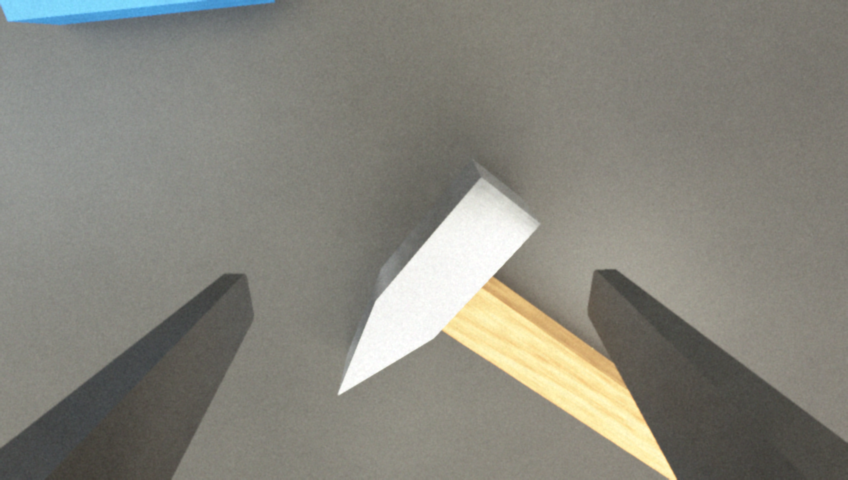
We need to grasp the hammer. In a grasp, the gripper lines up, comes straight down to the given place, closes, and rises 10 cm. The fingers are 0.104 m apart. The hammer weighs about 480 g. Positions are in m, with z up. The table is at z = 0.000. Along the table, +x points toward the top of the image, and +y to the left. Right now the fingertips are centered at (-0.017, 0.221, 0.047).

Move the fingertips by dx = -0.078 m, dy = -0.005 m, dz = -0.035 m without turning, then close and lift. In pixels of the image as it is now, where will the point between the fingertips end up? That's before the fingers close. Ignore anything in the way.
(432, 403)

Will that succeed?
No.
